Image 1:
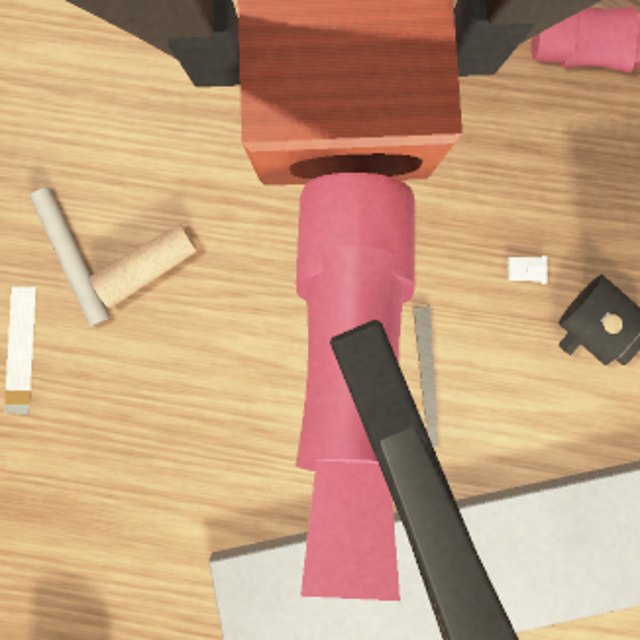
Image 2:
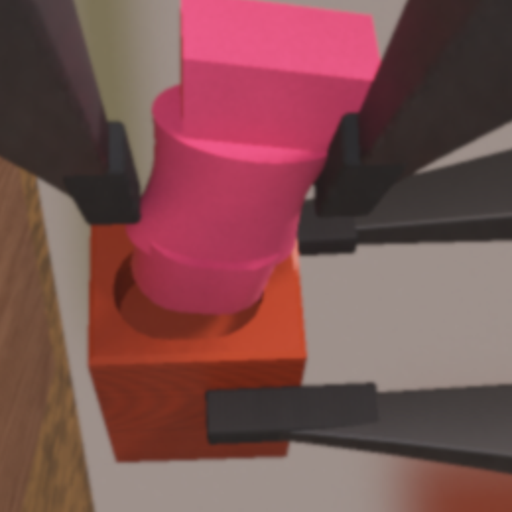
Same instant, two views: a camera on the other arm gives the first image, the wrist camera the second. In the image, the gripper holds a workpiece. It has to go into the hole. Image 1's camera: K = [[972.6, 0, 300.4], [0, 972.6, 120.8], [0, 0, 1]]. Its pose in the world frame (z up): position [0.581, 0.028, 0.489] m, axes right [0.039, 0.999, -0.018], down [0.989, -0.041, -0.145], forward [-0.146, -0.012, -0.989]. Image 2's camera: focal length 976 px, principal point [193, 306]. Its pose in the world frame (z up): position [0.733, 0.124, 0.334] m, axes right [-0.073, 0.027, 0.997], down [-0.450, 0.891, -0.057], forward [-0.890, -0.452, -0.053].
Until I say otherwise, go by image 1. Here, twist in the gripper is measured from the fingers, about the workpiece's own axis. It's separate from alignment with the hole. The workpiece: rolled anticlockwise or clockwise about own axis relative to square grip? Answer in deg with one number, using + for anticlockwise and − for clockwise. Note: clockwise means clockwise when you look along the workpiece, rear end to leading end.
0
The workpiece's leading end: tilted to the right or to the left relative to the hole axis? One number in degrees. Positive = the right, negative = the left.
4
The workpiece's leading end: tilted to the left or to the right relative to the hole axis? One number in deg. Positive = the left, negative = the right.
-4
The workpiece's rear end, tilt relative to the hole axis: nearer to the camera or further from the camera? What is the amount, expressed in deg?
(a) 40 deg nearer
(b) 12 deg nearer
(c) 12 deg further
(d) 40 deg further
b
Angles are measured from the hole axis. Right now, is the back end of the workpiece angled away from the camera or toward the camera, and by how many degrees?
Toward the camera, 12 degrees
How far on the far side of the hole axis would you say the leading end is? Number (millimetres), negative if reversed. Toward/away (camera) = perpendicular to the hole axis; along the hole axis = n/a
-2
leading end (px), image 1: [356, 198]
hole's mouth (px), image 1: [355, 167]
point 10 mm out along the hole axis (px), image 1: [358, 226]
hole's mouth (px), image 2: [188, 287]
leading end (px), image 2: [198, 272]
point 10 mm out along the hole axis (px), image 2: [187, 261]
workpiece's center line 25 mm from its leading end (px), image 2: [226, 191]
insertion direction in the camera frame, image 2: [0.02, 0.45, 0.89]
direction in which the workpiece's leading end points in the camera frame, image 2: [-0.19, 0.52, 0.84]
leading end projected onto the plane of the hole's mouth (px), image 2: [198, 286]
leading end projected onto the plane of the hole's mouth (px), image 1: [355, 166]
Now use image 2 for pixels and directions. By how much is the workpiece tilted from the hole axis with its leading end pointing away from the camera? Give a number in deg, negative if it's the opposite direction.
-4
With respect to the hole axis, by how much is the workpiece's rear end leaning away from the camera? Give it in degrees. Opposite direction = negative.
4
